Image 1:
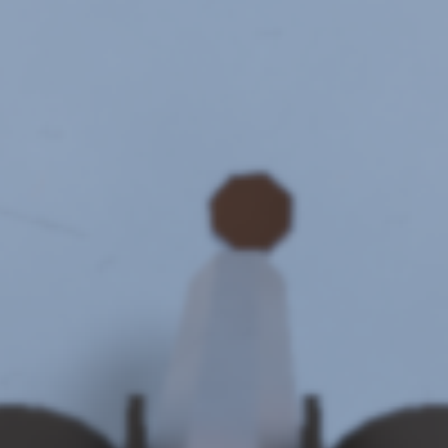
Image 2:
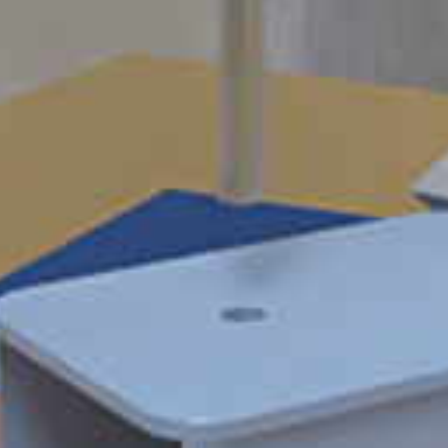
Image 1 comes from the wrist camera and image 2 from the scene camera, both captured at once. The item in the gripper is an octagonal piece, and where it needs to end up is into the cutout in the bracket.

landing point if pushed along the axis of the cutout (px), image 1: [238, 252]
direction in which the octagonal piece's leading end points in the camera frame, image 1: [0.02, -0.21, 0.98]
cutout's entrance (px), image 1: [251, 216]
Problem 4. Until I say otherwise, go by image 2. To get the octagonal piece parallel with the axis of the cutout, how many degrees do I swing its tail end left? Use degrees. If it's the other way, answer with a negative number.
1
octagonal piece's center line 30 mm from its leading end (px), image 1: [230, 397]
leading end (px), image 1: [237, 297]
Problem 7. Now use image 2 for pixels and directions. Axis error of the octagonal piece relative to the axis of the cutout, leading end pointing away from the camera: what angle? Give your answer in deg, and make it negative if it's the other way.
0
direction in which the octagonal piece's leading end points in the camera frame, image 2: [-0.04, 0.97, 0.23]
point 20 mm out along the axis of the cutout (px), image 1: [253, 255]
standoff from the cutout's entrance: 20 mm
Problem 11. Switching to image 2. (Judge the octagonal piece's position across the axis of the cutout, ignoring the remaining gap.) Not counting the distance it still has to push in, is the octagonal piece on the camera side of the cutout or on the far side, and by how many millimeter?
On the far side, 4 mm.
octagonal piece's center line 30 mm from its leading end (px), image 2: [242, 31]
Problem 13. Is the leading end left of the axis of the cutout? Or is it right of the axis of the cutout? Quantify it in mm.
0 mm
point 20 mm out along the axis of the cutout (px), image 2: [242, 204]
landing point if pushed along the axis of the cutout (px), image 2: [239, 307]
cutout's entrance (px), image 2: [242, 313]
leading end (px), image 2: [239, 198]
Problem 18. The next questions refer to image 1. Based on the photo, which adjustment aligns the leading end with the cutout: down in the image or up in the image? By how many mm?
up, 3 mm
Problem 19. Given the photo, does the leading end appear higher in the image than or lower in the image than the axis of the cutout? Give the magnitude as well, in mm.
lower, 3 mm
